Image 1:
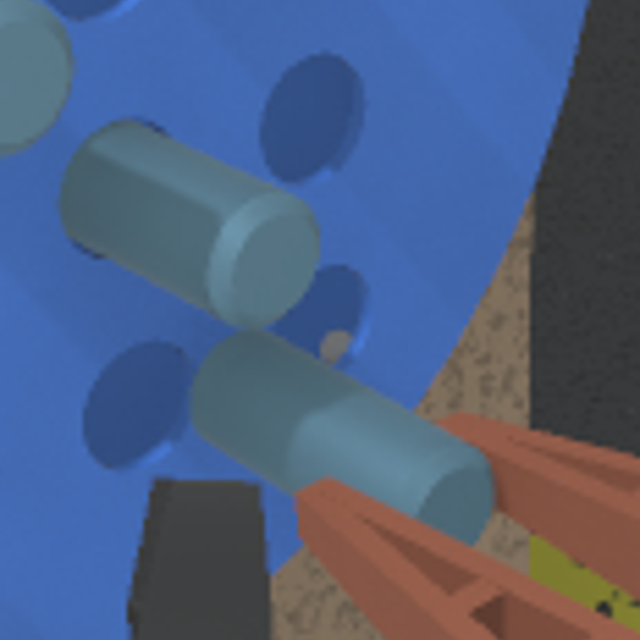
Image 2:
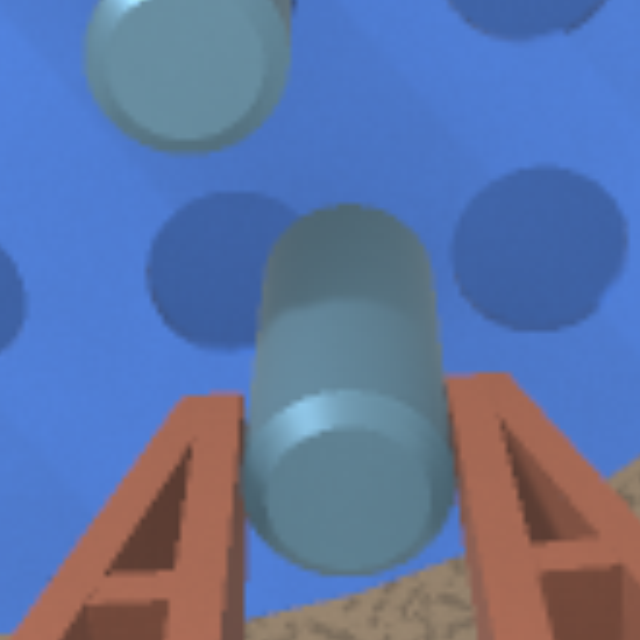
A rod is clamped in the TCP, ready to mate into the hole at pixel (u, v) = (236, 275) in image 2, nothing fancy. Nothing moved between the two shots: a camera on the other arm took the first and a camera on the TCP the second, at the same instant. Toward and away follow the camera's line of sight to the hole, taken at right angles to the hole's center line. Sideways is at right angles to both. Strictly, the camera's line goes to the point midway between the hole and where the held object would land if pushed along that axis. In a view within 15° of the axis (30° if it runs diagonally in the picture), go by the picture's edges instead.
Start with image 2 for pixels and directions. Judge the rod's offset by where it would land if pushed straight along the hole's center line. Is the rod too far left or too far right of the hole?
right

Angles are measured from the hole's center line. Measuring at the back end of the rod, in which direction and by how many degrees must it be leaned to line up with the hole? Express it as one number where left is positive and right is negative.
-2°

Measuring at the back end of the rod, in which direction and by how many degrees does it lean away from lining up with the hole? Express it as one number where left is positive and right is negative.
+2°

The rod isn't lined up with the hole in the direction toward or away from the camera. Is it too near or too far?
Too near

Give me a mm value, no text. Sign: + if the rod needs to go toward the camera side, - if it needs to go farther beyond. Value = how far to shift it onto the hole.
-1.9
